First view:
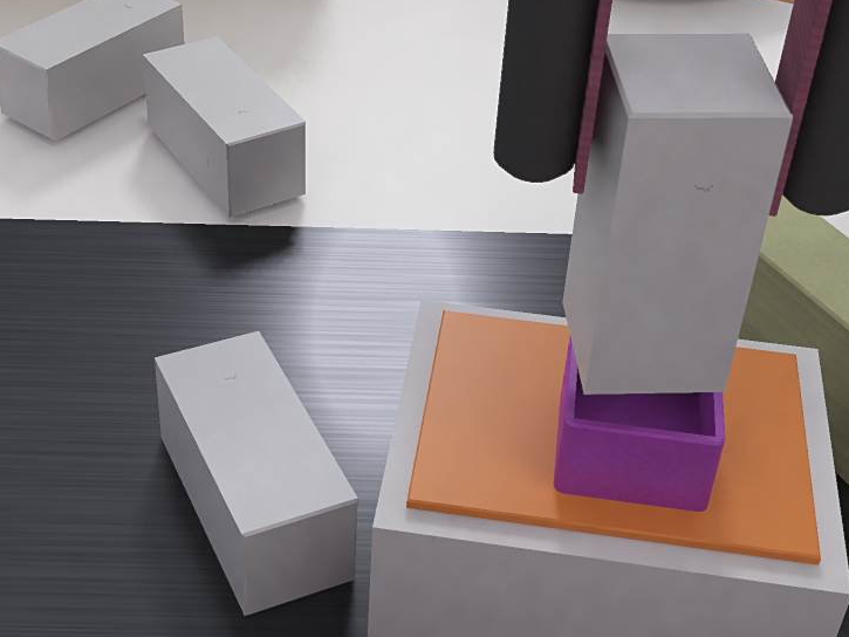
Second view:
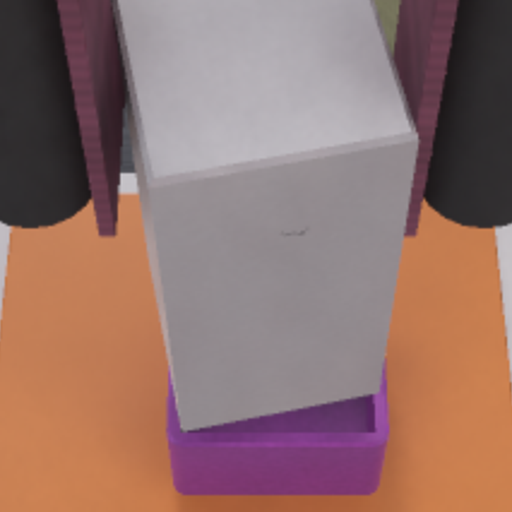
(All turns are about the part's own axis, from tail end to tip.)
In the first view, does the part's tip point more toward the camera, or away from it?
Away
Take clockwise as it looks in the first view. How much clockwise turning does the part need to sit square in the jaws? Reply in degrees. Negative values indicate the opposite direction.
12
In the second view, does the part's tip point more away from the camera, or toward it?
Away
